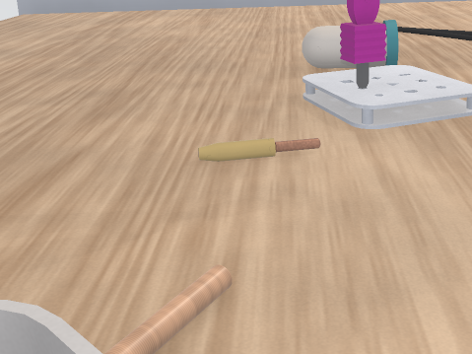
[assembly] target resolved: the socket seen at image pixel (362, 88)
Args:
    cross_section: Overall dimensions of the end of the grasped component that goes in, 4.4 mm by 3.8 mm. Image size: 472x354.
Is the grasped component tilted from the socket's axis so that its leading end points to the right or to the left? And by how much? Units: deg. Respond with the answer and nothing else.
0.0°
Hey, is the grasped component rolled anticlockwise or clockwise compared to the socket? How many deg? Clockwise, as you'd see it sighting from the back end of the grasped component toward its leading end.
Unclear from this view: somewhere between 25.0° clockwise and 8.0° anticlockwise. A closer look or another angle would help.
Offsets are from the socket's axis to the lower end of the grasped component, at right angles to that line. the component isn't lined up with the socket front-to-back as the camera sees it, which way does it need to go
back, away from the camera
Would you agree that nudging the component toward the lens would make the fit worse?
Yes
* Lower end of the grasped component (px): [362, 87]
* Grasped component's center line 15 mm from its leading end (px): [362, 40]
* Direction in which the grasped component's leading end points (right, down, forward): [0.03, 0.96, 0.27]
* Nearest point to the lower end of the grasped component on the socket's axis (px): [362, 39]
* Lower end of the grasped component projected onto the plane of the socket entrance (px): [362, 157]
